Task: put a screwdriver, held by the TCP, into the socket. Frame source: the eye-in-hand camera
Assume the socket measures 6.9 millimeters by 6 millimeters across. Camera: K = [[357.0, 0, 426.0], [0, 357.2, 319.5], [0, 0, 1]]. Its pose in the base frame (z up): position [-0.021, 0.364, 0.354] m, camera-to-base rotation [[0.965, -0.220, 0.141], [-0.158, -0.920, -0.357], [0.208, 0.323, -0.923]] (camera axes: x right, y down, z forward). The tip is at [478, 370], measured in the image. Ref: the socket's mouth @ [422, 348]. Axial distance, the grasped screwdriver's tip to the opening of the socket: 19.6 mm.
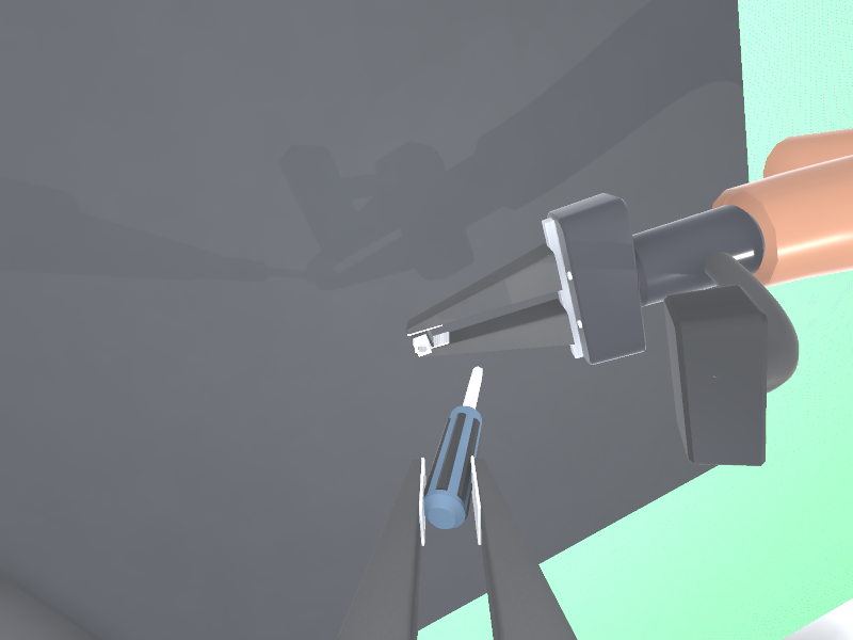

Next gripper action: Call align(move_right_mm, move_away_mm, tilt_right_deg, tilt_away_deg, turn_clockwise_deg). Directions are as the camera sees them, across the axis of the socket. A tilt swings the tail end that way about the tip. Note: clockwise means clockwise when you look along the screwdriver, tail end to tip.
align(-32.9, -10.3, 15, 6, -19)
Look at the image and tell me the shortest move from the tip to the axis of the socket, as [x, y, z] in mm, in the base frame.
[-32.3, 10.3, -6.0]
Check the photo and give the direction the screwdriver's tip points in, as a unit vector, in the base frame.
[0.44, -0.04, -0.90]
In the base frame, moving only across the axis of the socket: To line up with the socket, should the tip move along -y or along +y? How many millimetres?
+y, 10 mm
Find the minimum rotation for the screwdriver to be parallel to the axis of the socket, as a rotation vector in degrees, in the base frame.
[5, 15, 2]
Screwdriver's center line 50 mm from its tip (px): [466, 419]
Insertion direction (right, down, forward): [-0.02, -0.41, 0.91]
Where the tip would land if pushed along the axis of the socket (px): [473, 354]
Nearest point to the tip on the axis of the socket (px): [422, 364]
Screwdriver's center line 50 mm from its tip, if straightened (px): [493, 426]
